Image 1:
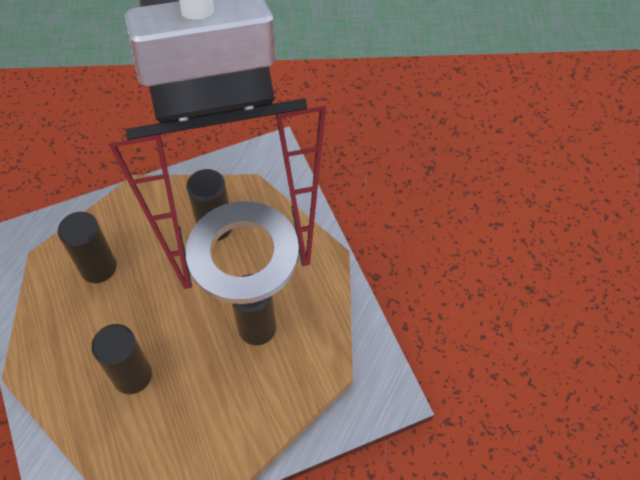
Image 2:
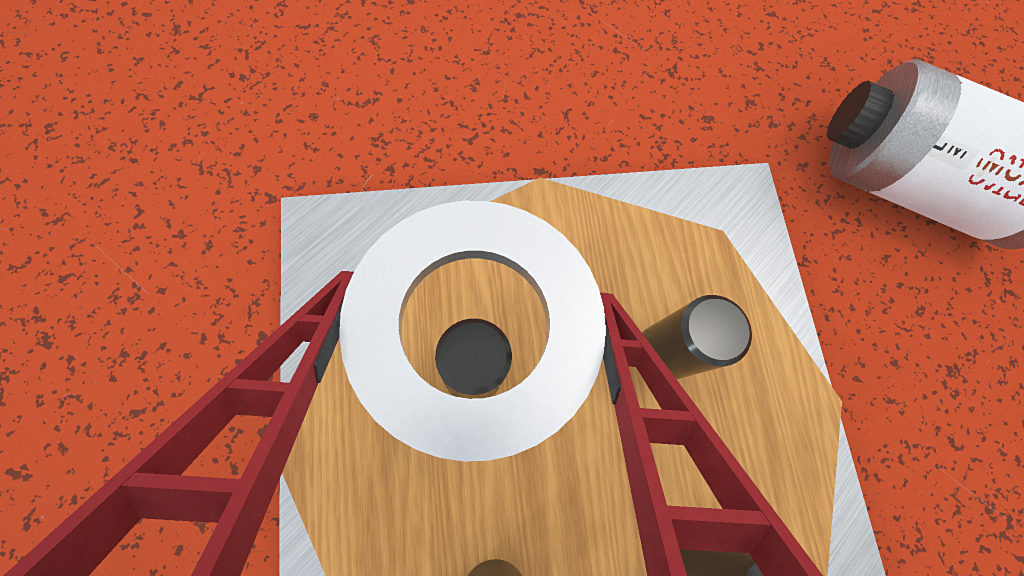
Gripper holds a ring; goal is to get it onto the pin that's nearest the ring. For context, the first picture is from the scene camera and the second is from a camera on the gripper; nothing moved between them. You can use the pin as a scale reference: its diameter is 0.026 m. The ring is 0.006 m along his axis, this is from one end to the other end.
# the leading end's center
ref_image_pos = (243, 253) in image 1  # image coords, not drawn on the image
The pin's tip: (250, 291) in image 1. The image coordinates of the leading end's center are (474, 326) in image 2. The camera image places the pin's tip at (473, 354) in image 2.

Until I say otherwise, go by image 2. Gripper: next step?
It's lined up and straight, so slide it straight on.
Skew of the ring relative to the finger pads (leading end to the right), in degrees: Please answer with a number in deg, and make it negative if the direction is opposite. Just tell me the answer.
0.0
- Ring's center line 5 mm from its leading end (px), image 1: (242, 249)
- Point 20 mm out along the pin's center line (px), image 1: (247, 276)
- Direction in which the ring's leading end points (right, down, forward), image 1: [0.01, 0.50, 0.86]
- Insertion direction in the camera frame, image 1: [0.01, 0.50, 0.86]
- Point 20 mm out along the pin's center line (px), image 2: (474, 345)
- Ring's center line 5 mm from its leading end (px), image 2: (475, 322)
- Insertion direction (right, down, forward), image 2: [-0.07, 0.28, 0.96]
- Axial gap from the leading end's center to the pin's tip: 47 mm
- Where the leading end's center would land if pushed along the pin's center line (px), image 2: (473, 354)
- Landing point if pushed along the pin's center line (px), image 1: (250, 291)
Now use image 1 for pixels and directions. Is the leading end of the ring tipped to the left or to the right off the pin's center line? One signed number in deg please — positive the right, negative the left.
0.0
